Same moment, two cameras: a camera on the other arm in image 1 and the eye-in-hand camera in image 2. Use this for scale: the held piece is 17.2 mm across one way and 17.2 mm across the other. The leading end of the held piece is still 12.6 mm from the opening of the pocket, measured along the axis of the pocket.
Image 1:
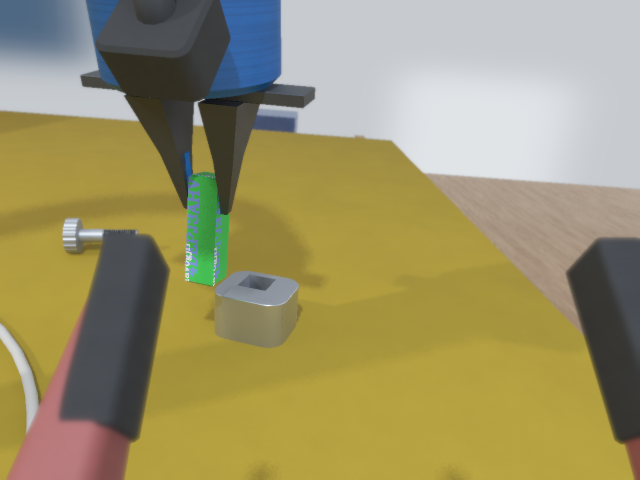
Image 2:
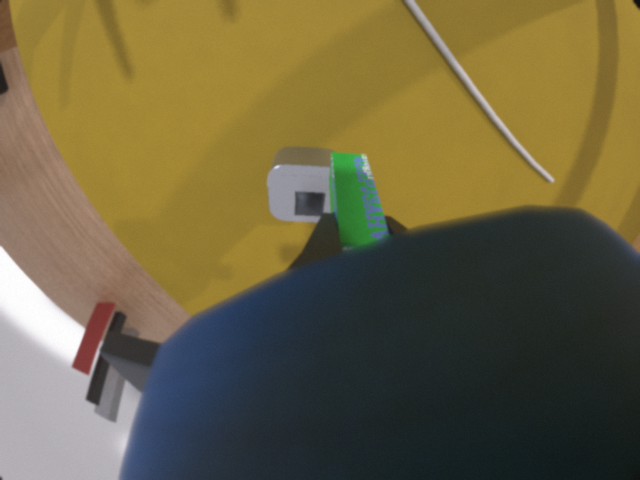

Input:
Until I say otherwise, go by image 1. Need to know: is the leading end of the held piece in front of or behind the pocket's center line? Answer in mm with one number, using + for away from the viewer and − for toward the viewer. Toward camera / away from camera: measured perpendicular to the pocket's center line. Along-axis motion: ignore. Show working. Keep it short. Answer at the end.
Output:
Image 1: tip at (206, 279), pocket at (257, 282)
Image 2: tip at (346, 166), pocket at (309, 204)
Let g be the gap along the axis, d the offset away from image 1's camera, and s the offset to the right in image 1
s ≈ -30.7 mm
In image 1 it looks 0.7 mm out along the axis: 0.91 g + 0.42 d + 0.02 s = 0.7
In image 2 it looks -20.5 mm out along the axis: 0.59 g + 0.75 d + 0.32 s = -20.5
Solving: g = 12.6 mm, d = -24.1 mm
=> -24.1

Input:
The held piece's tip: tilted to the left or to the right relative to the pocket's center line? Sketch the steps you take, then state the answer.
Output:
Tip at (206, 279)
50 mm back along its center line: (209, 194)
If it were straight, that would be at (206, 196)
The difference has a component of 3.4 px to the right
At about 1.87 px/mm, that's 3.4 / 1.87 = 1.8 mm
Its tail end leans asin(1.8 / 50) = 2° that way, so its tip points to the left
=> left

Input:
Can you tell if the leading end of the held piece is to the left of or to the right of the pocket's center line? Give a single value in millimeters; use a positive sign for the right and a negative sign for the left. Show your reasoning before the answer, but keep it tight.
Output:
Tip at (206, 279), pocket at (257, 282)
Gap along the axis ≈ 12.6 mm
Pushed straight in, it lands at (206, 299)
Its miss has a component of 50.6 px to the left
Scale that way ≈ 1.65 px/mm
Offset = 50.6 / 1.65 = 30.7 mm
=> -30.7

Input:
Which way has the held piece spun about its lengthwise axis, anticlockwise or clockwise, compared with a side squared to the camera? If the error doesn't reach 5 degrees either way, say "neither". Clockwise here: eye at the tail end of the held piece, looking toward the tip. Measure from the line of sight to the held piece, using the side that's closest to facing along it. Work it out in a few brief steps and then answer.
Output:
Across its tip, its midline runs from (194, 277) to (218, 282)
Square to the camera, that would run from (192, 279) to (219, 280)
So it's rolled about 27° clockwise
=> clockwise

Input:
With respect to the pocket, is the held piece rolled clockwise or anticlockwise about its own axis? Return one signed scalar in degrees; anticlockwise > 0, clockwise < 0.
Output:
1

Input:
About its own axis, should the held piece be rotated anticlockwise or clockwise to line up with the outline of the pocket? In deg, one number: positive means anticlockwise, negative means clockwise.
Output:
-1

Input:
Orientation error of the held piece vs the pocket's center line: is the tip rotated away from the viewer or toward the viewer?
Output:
toward

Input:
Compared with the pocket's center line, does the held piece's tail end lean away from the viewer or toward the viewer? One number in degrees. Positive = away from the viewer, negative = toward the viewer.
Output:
4

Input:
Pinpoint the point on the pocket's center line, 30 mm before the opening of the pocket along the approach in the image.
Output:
(258, 238)

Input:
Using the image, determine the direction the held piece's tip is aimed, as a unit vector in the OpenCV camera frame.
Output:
[-0.10, 0.96, 0.26]

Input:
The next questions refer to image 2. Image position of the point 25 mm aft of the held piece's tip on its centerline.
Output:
(351, 195)

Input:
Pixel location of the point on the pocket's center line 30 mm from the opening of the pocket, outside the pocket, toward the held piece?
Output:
(308, 236)

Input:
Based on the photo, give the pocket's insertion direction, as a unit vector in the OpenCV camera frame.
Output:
[-0.01, -0.69, 0.72]

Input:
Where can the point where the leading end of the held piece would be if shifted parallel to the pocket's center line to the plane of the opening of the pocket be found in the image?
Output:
(344, 156)
